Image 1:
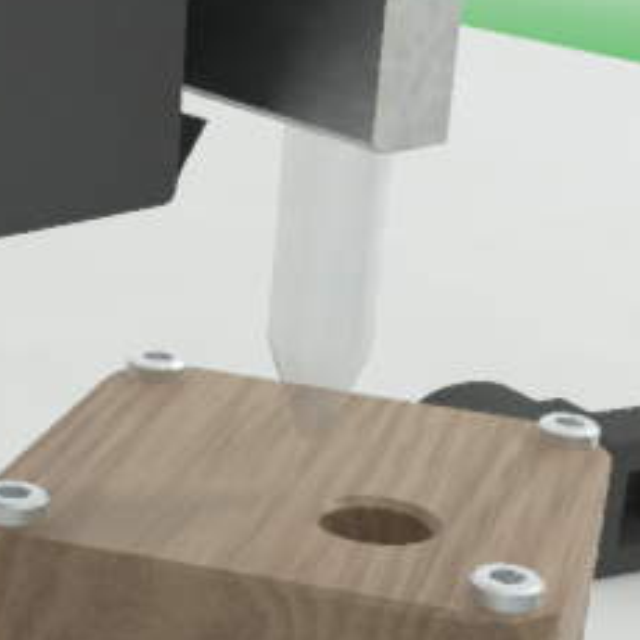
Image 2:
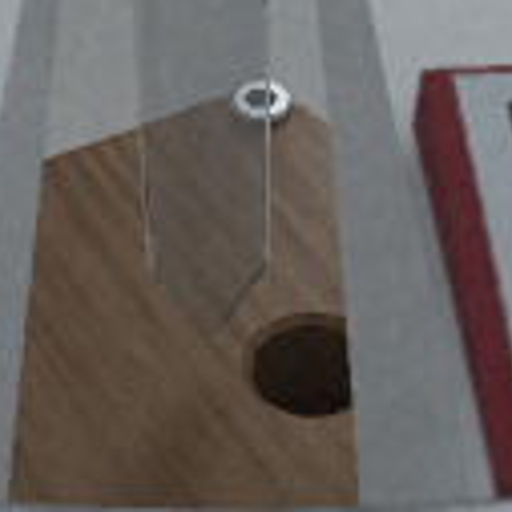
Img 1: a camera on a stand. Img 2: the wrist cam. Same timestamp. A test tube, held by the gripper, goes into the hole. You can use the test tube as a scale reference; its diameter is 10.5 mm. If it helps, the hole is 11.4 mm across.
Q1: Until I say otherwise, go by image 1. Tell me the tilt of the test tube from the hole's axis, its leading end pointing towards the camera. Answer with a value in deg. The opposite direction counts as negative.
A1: 3
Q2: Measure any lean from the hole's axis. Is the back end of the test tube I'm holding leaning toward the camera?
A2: No.
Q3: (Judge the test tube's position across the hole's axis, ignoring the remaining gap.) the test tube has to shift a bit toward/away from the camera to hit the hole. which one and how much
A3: toward, 6 mm
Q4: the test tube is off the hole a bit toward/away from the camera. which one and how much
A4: away, 6 mm
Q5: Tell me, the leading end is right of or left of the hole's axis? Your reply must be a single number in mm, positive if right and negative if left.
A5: -7
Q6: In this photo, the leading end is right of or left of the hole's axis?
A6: left
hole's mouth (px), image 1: (376, 519)
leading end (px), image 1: (311, 435)
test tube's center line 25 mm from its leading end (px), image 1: (335, 182)
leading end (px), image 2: (209, 325)
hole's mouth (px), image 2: (312, 363)
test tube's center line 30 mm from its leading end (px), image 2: (202, 70)
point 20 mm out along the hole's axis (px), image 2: (326, 219)
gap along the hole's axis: 6 mm
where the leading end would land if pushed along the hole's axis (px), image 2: (208, 364)
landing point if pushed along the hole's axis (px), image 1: (306, 489)
